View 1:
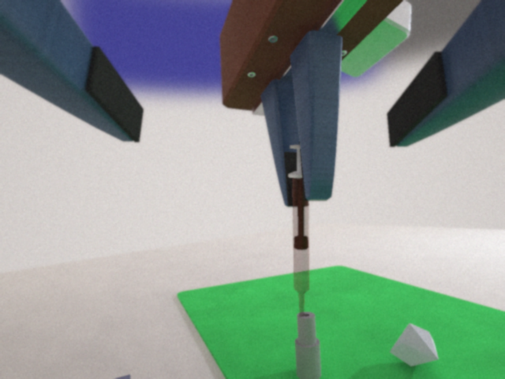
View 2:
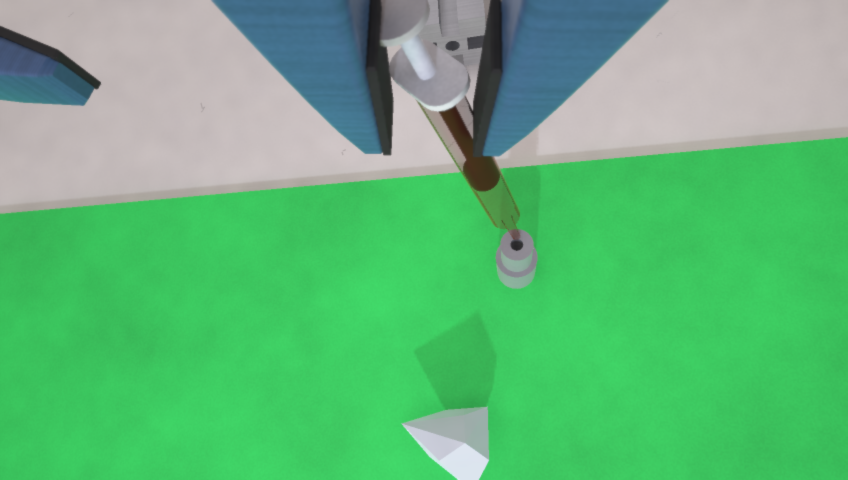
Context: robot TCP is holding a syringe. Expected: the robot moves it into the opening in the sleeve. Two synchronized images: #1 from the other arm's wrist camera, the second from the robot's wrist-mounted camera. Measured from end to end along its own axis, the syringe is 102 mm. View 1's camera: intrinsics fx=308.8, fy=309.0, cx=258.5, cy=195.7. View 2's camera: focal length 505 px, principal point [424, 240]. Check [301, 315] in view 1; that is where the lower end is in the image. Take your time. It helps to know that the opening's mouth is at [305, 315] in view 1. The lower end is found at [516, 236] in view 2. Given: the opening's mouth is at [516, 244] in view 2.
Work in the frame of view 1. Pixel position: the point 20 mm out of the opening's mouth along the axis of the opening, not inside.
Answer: [304, 282]
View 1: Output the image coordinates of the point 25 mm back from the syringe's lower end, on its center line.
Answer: [301, 277]
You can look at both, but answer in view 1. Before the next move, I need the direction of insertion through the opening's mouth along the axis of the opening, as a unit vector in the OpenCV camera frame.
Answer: [0.05, 1.00, 0.00]
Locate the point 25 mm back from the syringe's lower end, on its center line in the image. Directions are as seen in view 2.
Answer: [500, 206]
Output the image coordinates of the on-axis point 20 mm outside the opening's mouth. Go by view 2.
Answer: [517, 225]
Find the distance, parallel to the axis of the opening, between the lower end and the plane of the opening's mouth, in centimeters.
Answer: 0.0 cm
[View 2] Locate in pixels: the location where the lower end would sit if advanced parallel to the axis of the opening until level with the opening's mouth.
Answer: [516, 236]
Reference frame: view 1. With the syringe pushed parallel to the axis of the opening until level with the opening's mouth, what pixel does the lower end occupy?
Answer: [301, 315]
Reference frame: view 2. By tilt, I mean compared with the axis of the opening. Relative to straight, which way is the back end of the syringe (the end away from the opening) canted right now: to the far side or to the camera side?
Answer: Far side
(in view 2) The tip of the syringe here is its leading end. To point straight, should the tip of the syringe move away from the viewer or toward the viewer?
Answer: away
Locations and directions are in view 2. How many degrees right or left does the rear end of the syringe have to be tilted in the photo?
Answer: 11° right.
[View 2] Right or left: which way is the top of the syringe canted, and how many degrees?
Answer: Left, 11 degrees
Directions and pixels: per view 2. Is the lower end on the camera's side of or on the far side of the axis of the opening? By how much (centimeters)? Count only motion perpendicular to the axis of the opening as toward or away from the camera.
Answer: 0.3 cm to the far side
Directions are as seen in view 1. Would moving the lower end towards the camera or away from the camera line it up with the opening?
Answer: Away
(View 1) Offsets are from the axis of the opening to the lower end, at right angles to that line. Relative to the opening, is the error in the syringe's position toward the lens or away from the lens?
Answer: Toward the lens
